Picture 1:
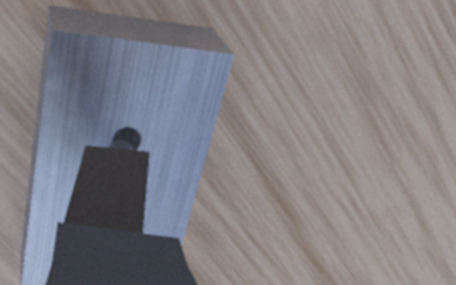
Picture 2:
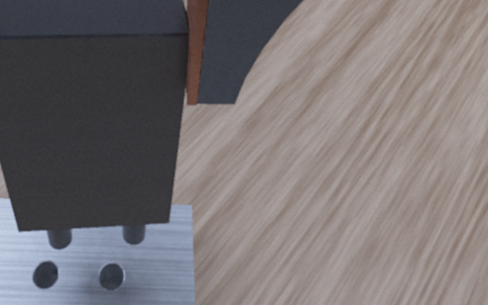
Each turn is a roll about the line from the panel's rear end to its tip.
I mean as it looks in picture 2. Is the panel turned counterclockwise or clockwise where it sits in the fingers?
counterclockwise
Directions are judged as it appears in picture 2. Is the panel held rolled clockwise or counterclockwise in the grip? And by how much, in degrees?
counterclockwise, 6 degrees
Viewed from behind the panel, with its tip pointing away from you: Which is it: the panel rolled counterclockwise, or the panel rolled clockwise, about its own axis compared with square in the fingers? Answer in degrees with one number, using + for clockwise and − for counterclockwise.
-6
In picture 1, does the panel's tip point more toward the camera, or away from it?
away
